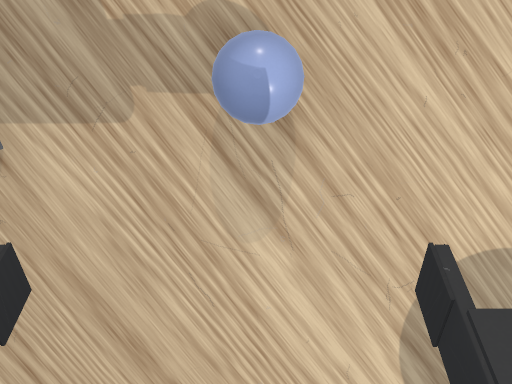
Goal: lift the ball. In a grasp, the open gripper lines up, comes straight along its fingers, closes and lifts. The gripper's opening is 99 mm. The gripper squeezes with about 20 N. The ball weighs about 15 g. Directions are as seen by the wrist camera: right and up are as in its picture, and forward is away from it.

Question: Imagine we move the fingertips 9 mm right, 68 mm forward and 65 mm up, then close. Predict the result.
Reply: It's held firmly, and lifts cleanly.

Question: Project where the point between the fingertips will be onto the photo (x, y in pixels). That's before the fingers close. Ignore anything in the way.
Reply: (257, 73)

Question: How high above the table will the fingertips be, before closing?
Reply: 22 mm
